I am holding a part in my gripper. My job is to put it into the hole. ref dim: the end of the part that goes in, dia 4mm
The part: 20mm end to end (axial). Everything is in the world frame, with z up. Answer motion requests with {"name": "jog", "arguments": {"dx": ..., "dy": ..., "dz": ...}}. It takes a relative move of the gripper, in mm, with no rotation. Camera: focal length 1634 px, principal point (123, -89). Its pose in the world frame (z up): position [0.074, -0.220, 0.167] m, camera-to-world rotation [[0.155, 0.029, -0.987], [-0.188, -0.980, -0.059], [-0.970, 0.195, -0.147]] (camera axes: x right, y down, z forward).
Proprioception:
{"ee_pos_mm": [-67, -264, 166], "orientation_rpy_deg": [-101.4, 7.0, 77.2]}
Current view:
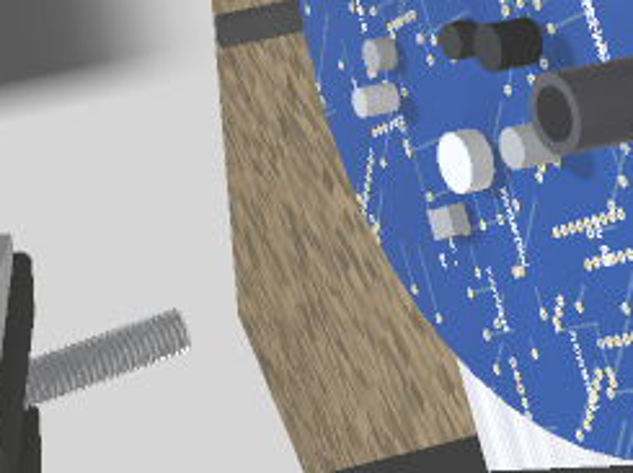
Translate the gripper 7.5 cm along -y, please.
{"name": "jog", "arguments": {"dx": 0, "dy": -75, "dz": 0}}
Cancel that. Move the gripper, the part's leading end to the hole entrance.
{"name": "jog", "arguments": {"dx": -8, "dy": 9, "dz": -40}}
